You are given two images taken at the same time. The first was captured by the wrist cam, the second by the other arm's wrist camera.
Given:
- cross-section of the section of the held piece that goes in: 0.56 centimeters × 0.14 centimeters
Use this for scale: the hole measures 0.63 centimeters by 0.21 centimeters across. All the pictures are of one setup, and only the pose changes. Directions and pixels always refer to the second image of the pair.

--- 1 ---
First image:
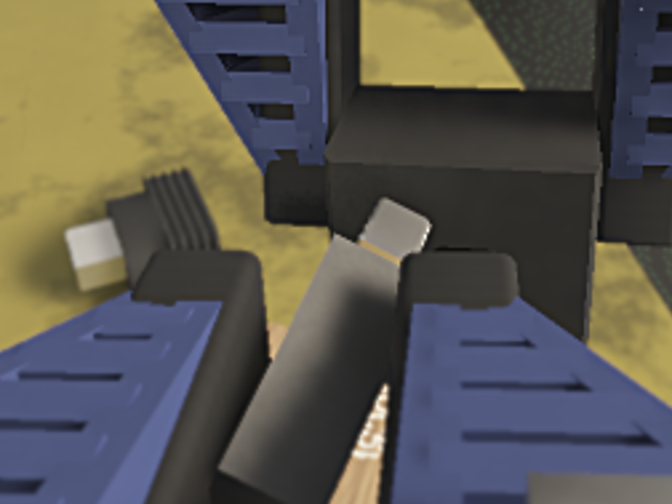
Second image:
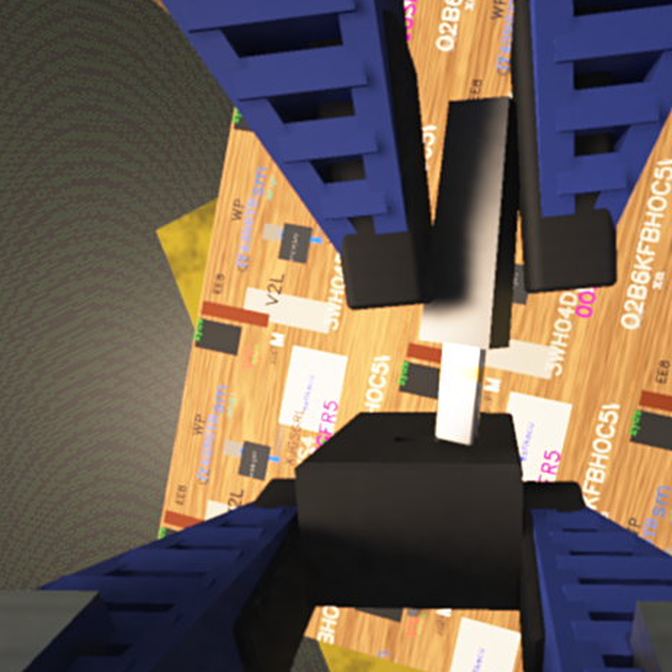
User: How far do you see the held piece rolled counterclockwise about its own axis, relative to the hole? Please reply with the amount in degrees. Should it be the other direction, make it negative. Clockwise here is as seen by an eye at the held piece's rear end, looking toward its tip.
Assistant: -25

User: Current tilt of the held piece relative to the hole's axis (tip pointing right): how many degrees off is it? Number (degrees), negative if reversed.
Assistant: -6

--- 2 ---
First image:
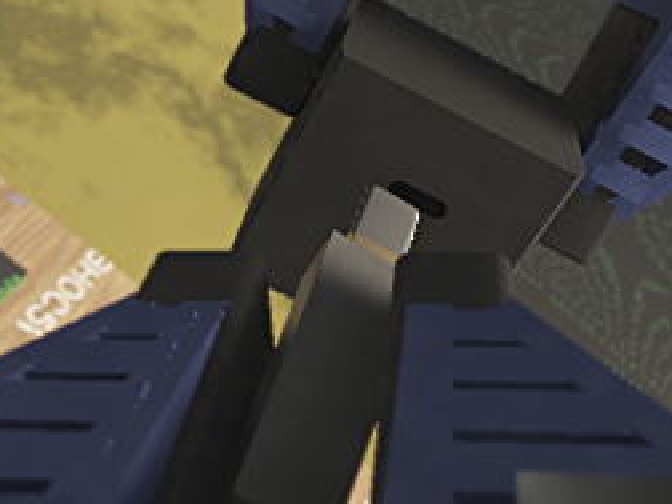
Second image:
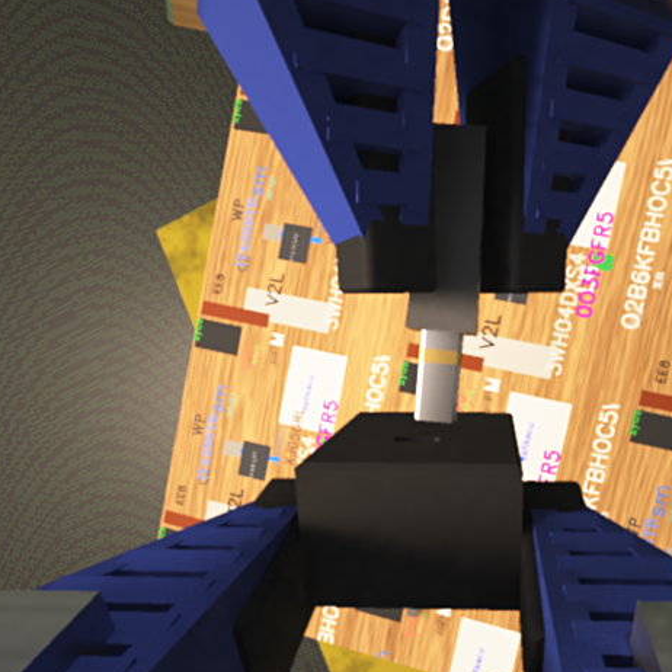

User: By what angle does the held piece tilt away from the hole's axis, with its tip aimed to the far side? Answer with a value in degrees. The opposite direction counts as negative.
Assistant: -8

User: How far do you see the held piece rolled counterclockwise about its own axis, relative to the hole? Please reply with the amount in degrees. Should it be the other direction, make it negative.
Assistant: -1

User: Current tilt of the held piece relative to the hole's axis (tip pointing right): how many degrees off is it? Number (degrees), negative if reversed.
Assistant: -6

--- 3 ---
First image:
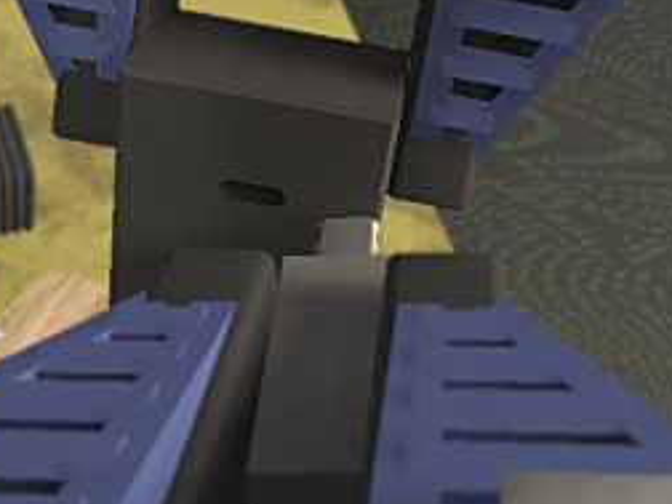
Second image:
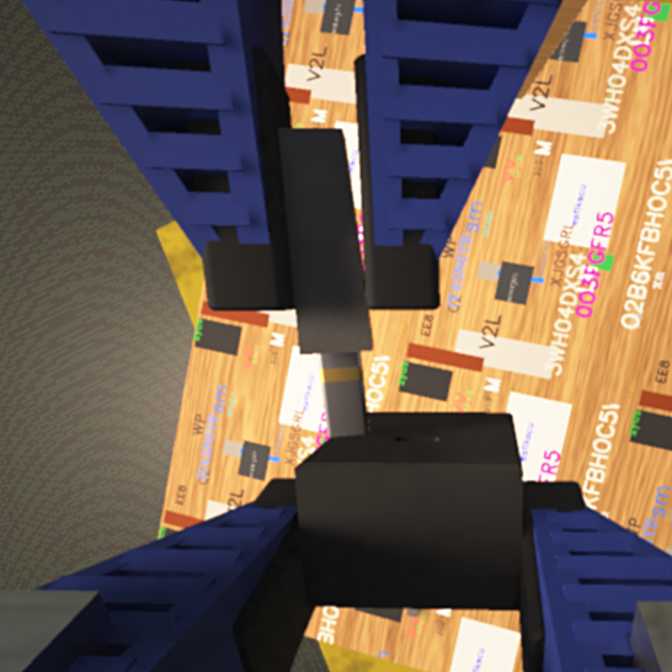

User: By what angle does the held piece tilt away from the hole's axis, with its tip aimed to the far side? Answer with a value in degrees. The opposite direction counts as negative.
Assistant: 4

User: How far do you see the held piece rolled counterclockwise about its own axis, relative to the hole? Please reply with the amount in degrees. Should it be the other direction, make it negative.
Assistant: 11

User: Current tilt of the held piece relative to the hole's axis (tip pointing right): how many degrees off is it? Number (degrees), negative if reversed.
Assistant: 3

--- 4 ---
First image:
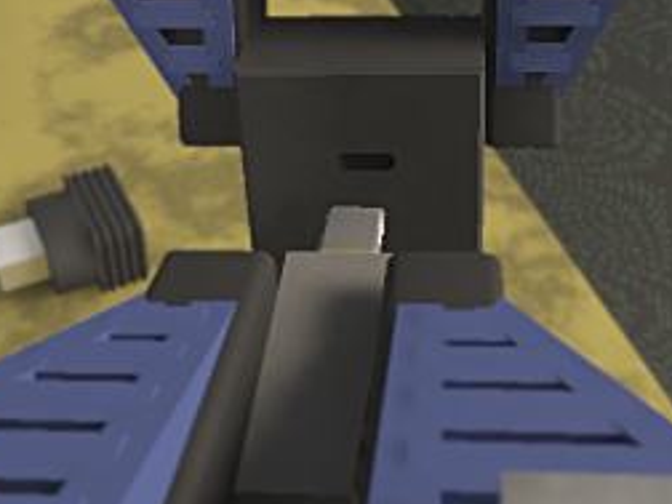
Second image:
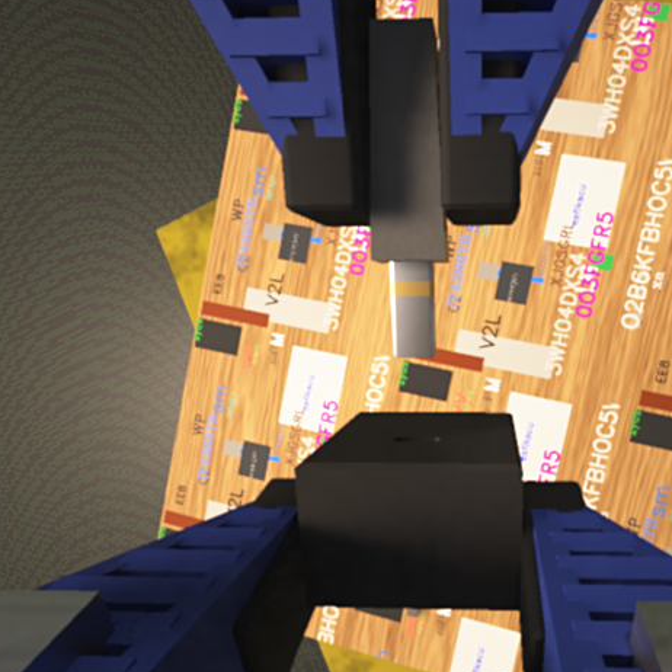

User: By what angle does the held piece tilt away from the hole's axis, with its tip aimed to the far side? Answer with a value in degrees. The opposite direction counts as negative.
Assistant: 0

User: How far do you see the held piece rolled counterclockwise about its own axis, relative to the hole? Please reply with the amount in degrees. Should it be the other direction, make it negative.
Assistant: 0

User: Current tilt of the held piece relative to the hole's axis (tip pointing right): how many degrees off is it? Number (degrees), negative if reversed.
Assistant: 0
